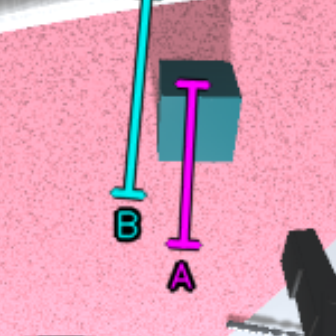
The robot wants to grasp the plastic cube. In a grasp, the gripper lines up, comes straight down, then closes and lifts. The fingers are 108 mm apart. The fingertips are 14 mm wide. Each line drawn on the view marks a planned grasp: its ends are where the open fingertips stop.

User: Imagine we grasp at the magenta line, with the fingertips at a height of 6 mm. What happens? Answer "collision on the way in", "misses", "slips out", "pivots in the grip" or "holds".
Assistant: collision on the way in
